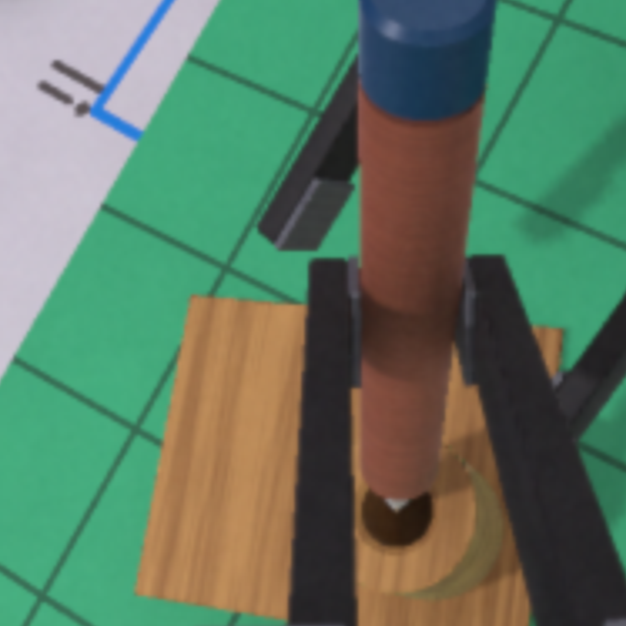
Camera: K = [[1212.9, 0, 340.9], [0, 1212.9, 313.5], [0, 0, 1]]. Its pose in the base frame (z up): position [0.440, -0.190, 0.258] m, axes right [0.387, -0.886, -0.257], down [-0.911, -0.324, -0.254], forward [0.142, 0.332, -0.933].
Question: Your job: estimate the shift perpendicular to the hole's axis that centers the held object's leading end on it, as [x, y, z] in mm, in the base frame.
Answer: [-0.6, 0.6, 0.0]

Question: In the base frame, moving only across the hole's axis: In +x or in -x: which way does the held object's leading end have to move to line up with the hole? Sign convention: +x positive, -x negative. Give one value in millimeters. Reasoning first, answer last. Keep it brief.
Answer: Move right ≈ -0.8 mm, along [0.40, -0.92, 0.00]
Move down in the image ≈ 0.3 mm, along [-0.92, -0.40, 0.00]
x: -0.8 × 0.4 + 0.3 × -0.92 = -0.6 mm
=> -0.6

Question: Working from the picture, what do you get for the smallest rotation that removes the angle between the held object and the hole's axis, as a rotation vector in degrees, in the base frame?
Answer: [-6, -21, 0]

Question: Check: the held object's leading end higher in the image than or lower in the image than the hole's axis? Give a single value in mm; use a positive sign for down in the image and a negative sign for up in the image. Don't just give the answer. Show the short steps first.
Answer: Leading end at [396, 506], hole at [395, 509]
Gap along the axis ≈ 2.4 mm
Pushed straight in, it lands at [399, 507]
Its miss has a component of 1.5 px up in the image
Scale that way ≈ 5.5 px/mm
Offset = 1.5 / 5.5 = 0.3 mm
=> -0.3

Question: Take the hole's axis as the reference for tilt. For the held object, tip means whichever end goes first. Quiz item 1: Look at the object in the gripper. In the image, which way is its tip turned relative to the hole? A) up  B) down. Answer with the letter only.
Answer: B

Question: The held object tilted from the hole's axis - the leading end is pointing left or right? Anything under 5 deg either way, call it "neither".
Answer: left

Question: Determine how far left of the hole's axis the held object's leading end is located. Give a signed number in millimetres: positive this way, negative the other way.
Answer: -0.8
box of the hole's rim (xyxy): [359, 472, 432, 547]
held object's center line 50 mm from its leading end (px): [405, 370]
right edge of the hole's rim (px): [432, 508]
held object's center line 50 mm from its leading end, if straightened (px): [321, 469]
